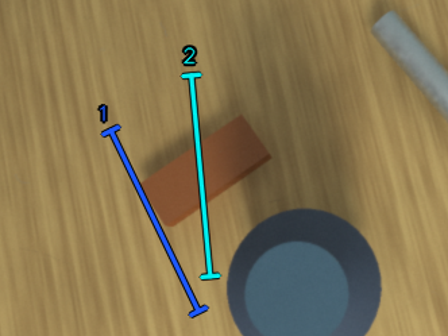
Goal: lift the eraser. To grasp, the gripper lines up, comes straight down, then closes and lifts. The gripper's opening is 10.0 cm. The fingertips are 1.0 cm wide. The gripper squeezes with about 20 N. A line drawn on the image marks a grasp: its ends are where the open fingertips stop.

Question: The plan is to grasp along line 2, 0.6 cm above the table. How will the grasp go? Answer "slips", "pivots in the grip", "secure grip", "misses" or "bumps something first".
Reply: secure grip
